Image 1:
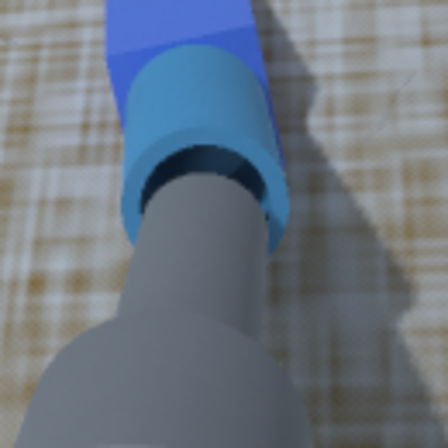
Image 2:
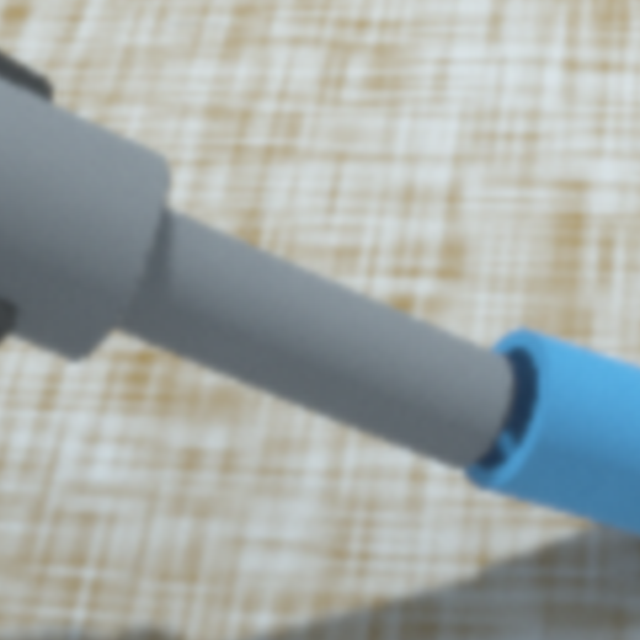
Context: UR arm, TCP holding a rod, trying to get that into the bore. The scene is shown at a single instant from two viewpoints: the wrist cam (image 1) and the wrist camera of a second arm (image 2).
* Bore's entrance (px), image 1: (205, 206)
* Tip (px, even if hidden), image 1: (205, 229)
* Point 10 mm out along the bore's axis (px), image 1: (208, 244)
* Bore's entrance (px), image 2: (502, 408)
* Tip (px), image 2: (484, 415)
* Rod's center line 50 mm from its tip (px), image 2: (49, 228)
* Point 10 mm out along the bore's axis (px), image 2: (420, 382)
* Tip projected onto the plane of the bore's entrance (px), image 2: (490, 416)
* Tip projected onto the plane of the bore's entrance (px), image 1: (204, 227)

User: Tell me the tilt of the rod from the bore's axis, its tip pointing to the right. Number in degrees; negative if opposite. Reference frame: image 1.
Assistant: 6

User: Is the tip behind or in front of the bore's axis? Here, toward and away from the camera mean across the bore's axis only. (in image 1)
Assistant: Behind

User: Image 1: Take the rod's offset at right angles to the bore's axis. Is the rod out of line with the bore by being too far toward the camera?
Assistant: No

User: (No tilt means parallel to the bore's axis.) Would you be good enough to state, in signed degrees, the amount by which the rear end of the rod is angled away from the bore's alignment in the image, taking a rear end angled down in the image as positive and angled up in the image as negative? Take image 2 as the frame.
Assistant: -5°

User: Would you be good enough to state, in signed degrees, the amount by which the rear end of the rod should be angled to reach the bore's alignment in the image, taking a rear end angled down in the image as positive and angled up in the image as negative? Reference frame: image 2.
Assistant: +5°
